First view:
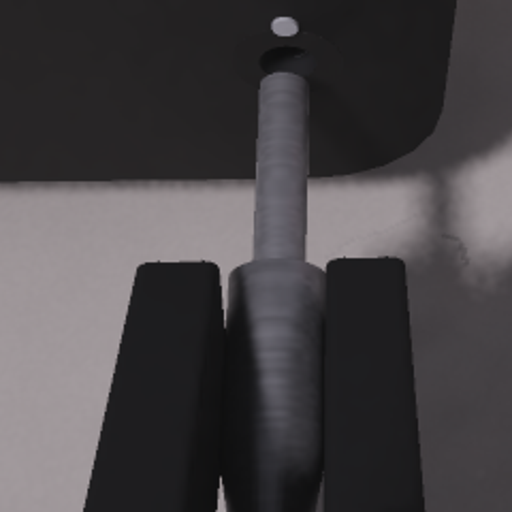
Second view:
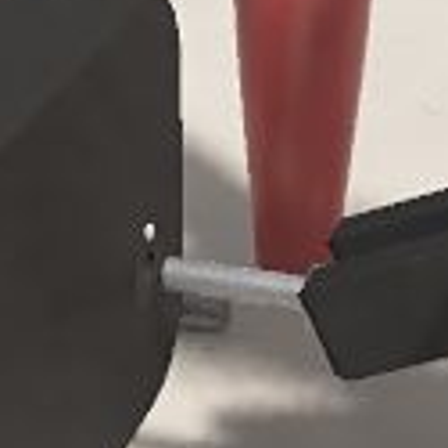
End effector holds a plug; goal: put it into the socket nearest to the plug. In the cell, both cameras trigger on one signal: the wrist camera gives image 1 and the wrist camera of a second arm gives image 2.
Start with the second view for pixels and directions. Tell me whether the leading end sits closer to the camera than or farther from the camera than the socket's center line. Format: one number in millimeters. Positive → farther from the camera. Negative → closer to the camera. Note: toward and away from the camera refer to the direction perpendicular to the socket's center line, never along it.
0

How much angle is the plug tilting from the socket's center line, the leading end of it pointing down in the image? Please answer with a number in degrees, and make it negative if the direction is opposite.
0

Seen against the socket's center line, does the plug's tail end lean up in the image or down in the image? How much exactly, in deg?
0°
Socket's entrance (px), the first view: (288, 62)
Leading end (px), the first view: (284, 80)
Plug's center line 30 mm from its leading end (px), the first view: (273, 437)
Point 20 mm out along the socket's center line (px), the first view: (284, 280)
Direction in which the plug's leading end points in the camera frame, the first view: [-0.07, -0.87, 0.49]
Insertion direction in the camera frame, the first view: [-0.08, -0.87, 0.49]
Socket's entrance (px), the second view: (148, 270)
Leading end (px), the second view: (163, 272)
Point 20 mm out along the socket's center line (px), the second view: (312, 294)
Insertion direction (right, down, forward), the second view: [-0.91, -0.13, 0.40]
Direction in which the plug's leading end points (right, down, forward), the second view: [-0.90, -0.14, 0.41]
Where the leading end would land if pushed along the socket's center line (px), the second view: (147, 270)
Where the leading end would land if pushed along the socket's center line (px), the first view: (285, 61)

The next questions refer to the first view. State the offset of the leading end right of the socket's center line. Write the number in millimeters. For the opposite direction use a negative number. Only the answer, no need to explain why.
0

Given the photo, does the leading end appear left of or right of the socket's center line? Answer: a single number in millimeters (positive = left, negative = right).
0
